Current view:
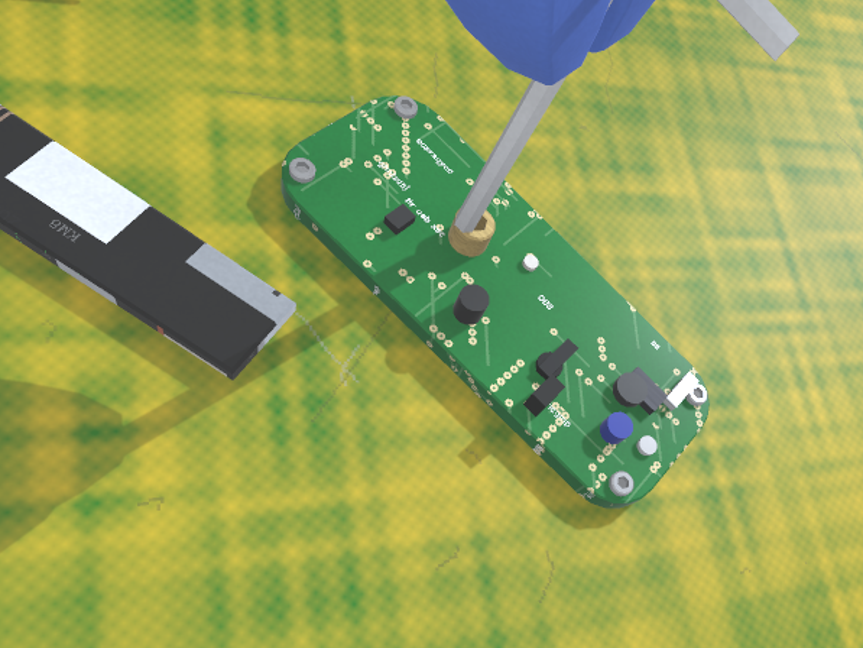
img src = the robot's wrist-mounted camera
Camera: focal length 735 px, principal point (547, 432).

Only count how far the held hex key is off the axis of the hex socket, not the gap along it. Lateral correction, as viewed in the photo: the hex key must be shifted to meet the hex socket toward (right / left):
Right
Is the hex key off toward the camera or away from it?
toward
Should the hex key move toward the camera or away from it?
away
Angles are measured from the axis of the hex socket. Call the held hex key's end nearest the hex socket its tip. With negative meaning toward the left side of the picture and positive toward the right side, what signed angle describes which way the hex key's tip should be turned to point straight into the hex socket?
+5°
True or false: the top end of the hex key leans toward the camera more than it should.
False
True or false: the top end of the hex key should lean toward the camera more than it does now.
True
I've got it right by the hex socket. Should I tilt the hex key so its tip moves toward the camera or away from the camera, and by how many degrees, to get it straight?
Tip away from the camera, 3°
